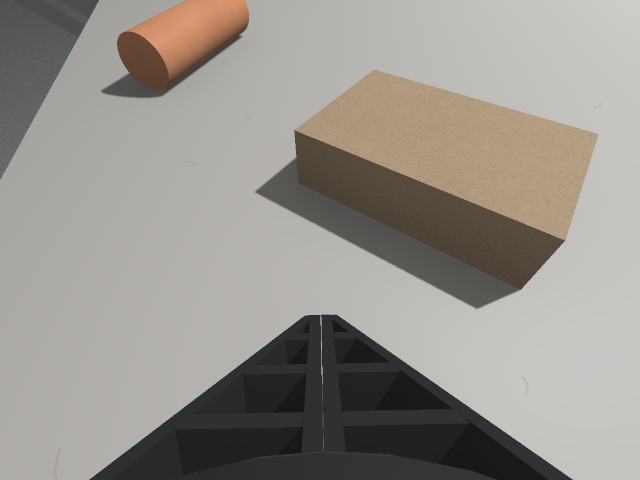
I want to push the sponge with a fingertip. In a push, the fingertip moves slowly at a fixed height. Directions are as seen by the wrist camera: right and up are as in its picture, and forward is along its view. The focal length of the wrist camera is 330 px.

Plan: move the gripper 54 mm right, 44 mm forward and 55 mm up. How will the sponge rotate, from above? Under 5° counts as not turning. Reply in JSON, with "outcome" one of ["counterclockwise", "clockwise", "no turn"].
{"outcome": "counterclockwise"}

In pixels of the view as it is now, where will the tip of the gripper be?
(446, 182)

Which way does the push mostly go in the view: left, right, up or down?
up
